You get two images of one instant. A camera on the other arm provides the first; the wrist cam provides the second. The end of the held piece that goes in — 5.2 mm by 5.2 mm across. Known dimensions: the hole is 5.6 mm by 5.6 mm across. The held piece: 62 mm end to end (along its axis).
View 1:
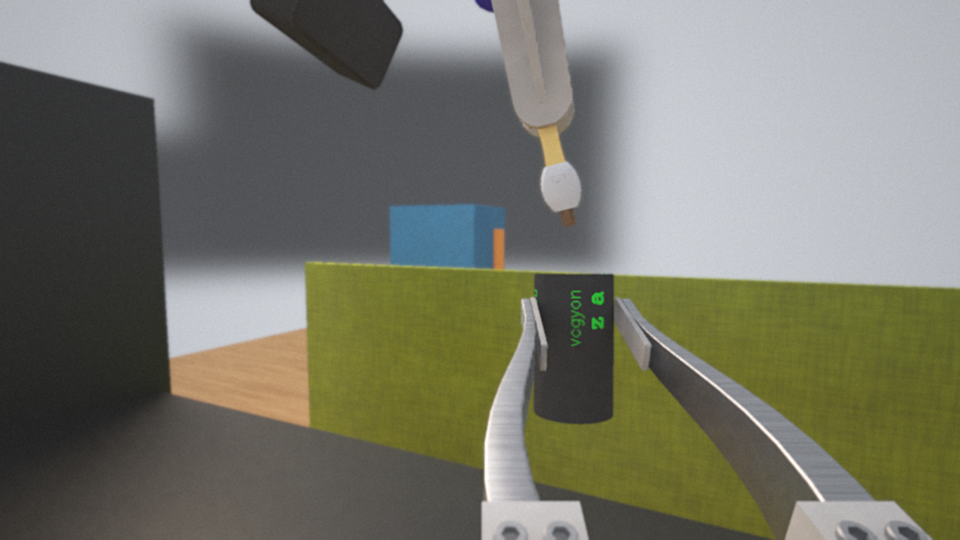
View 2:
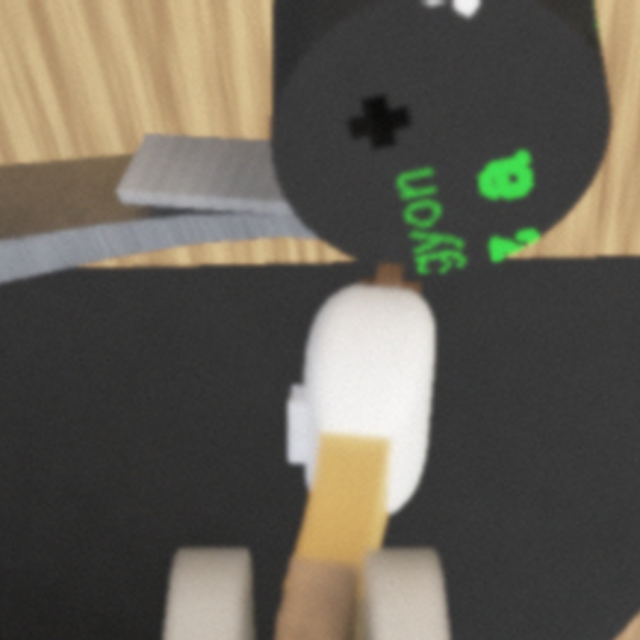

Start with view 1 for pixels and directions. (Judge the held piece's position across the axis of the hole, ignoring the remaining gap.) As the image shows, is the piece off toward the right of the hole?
Yes

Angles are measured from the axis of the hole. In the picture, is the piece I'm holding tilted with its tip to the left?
No

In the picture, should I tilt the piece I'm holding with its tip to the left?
Yes

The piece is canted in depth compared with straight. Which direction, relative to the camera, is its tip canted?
Away from the camera
